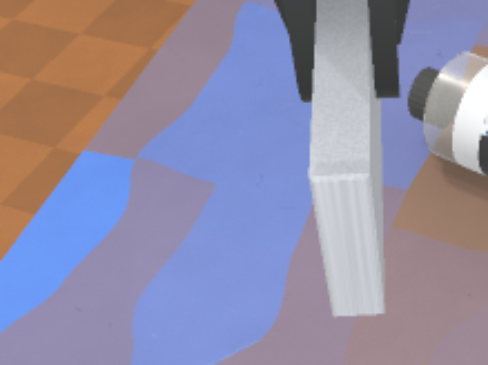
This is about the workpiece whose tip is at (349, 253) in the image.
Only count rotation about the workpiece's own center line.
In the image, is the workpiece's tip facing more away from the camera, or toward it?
Toward
